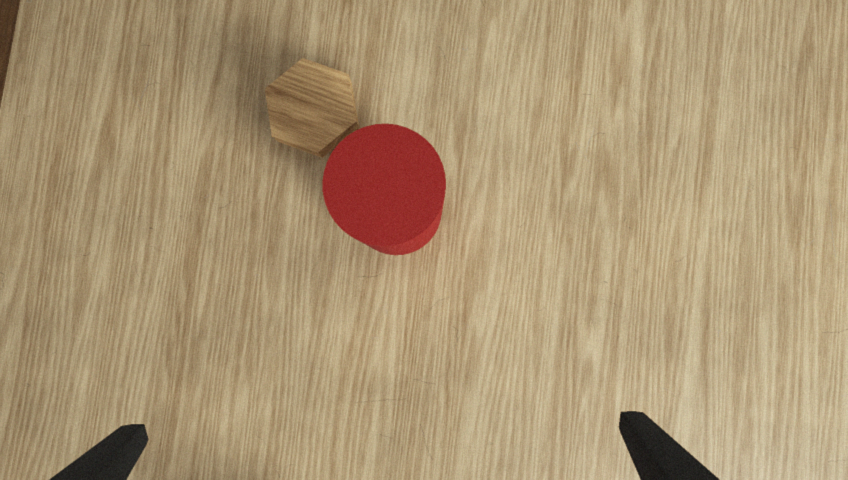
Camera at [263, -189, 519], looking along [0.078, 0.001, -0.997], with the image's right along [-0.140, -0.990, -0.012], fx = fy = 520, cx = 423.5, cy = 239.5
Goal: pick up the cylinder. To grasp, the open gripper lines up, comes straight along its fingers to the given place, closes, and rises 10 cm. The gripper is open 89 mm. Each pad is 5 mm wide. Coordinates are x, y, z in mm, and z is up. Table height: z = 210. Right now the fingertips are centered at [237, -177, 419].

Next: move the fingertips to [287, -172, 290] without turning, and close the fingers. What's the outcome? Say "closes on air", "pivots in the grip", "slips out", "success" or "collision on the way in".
slips out

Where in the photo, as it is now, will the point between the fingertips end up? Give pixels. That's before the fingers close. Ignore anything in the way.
[385, 231]

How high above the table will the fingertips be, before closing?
80 mm

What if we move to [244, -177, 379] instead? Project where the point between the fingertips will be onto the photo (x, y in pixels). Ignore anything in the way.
[392, 357]

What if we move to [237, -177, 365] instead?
[399, 373]

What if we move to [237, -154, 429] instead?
[244, 461]

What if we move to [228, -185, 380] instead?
[431, 414]

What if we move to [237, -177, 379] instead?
[396, 383]

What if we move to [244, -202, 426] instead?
[519, 378]
